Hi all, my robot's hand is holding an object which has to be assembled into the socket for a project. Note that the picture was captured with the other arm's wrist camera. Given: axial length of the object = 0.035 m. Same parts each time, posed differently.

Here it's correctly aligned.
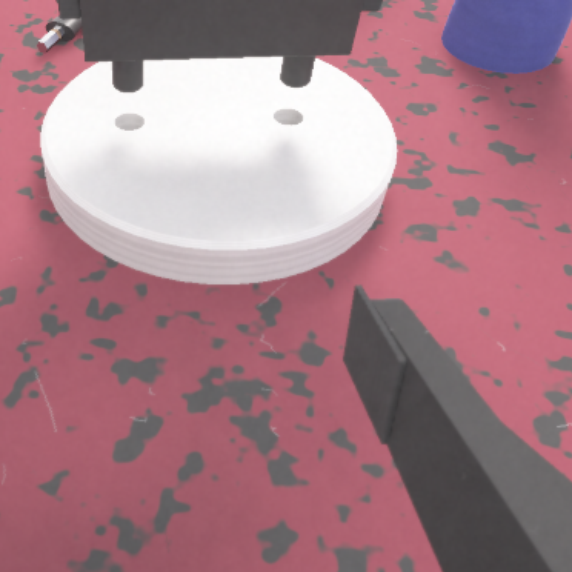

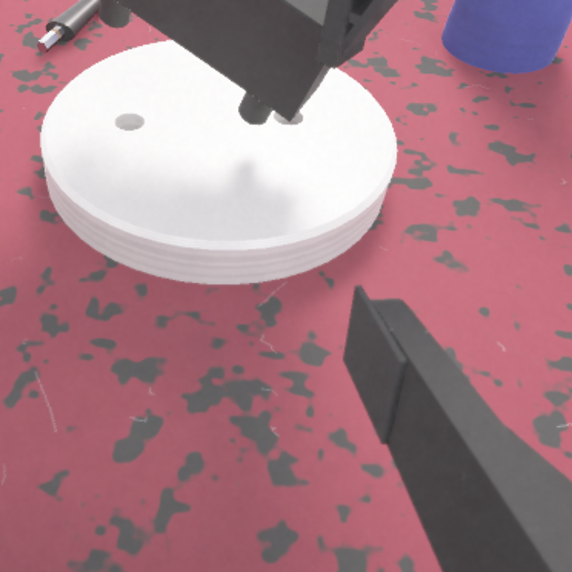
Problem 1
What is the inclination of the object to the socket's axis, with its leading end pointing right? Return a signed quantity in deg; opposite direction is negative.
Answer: -16

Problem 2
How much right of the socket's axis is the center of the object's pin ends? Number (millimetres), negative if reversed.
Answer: -8

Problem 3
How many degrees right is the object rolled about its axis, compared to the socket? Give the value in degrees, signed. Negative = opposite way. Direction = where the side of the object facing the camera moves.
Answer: -34

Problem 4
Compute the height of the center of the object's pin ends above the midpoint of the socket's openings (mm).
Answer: 15 mm

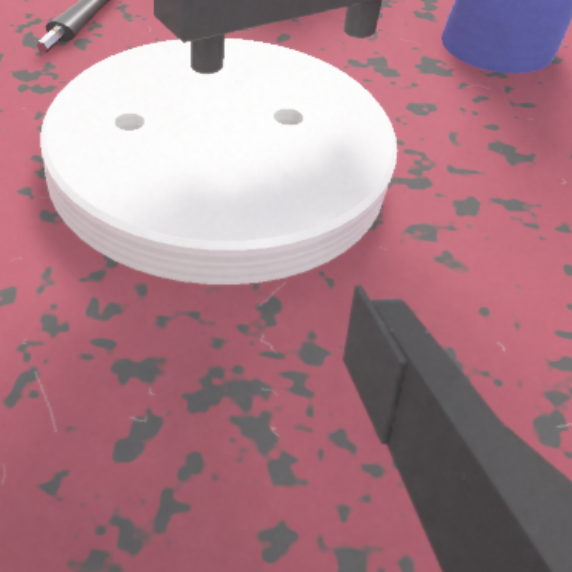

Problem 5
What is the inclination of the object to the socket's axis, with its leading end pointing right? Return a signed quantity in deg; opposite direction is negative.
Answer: +3

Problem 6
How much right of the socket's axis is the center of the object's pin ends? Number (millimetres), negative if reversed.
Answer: +18

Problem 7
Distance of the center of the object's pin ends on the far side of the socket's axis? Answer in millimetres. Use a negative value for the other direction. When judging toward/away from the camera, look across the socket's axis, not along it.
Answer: +4

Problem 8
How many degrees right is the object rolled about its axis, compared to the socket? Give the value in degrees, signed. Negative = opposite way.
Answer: +20

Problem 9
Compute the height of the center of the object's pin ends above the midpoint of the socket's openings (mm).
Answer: 19 mm

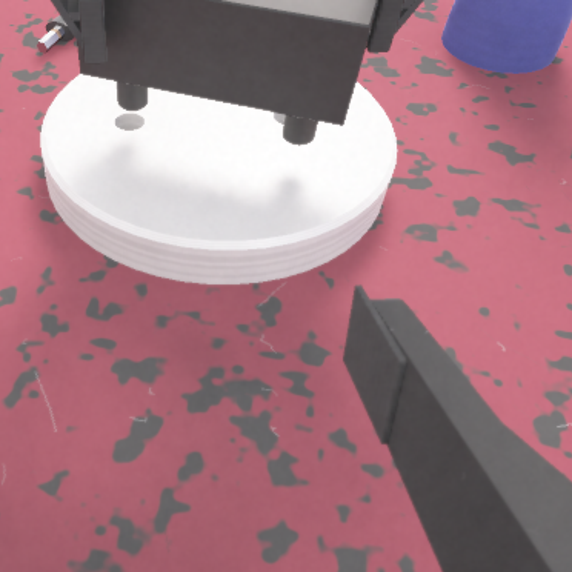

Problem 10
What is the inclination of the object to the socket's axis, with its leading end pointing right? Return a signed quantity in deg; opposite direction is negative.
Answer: 0

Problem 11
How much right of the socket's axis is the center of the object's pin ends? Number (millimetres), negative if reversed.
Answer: +1

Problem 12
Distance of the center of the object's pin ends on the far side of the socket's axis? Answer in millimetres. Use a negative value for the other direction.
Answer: -12

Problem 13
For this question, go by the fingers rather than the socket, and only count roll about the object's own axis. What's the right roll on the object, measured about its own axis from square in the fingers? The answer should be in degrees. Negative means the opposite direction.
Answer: -22

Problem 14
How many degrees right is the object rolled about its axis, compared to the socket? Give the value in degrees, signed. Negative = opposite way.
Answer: -22

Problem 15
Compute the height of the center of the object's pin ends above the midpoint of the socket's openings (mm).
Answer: 7 mm

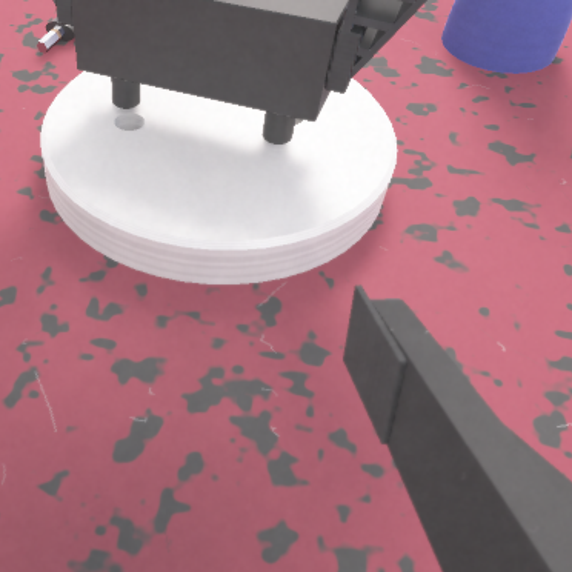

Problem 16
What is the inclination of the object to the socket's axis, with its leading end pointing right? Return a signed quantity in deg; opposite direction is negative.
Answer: 0

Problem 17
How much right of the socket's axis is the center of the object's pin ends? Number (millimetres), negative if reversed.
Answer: -3

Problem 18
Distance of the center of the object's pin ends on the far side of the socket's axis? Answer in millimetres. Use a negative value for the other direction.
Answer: -1

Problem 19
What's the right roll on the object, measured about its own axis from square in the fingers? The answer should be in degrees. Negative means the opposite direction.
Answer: 0

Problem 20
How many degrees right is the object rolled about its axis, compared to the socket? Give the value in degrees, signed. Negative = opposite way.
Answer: -26

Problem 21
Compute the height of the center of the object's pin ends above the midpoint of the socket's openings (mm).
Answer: 1 mm

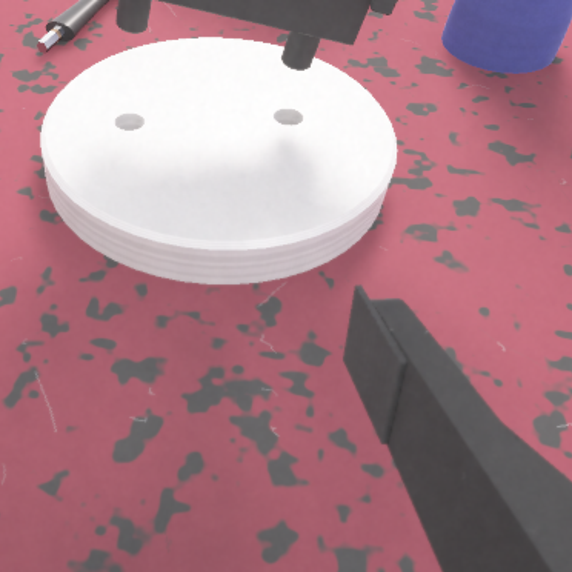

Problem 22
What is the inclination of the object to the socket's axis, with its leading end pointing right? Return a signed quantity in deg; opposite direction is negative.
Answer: -10

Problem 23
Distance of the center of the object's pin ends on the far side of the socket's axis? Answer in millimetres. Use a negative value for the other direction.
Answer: +7

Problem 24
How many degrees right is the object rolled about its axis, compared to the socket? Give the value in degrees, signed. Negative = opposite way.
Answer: -7

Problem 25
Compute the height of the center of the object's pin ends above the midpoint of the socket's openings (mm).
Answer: 18 mm

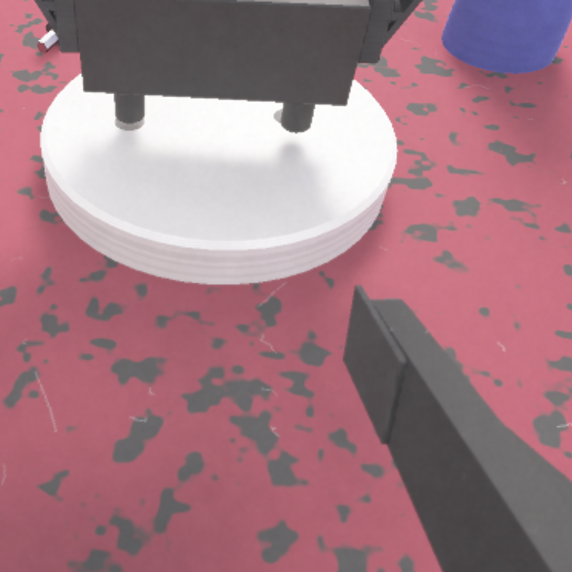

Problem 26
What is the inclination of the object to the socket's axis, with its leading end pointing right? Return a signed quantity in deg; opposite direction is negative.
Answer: 0

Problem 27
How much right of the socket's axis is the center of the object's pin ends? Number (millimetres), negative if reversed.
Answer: +1

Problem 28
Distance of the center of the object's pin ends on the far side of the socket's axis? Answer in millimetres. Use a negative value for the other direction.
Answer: -6

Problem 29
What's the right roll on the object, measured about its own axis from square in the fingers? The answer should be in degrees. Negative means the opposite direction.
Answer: -2

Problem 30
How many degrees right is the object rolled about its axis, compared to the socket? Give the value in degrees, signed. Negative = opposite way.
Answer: -9

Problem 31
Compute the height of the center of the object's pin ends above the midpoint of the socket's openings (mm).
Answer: 4 mm
